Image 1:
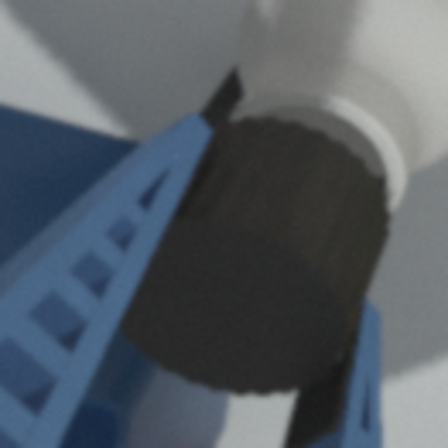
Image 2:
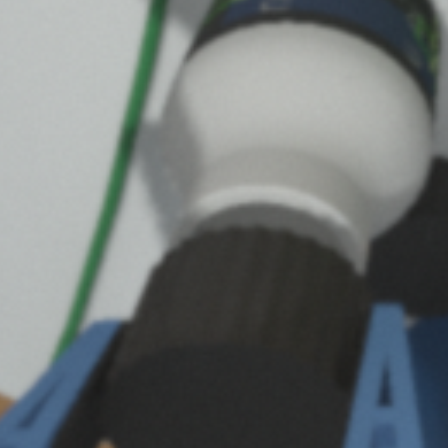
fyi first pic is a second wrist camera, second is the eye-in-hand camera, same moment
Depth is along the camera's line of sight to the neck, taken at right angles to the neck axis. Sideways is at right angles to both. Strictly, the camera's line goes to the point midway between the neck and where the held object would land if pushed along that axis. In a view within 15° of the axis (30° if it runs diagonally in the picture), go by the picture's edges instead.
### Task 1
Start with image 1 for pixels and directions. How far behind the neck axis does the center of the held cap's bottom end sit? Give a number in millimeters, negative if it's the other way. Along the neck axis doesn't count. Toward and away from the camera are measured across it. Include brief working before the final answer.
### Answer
Image 1: leading end at (282,204), neck at (311,167)
Image 2: leading end at (261,307), neck at (267,260)
Let g be the gap along the axis, d the offset away from image 1's camera, and s the offset to the right in image 1
s ≈ -1.3 mm
In image 1 it looks 7.0 mm out along the axis: 0.71 g + 0.7 d = 7.0
In image 2 it looks 0.9 mm across the axis (right is positive): 0.76 d + 0.65 s = 0.9
Solving: g = 7.6 mm, d = 2.3 mm
Final answer: 2.3
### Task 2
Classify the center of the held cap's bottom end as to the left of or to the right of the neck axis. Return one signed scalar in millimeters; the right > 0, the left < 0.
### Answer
-1.3
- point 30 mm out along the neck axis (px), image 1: (237,309)
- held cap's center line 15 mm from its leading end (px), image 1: (244,275)
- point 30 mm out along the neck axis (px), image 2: (226,416)
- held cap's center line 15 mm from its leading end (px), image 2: (241,384)
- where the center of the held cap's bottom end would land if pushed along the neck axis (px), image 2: (270,271)
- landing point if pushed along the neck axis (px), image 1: (299,173)
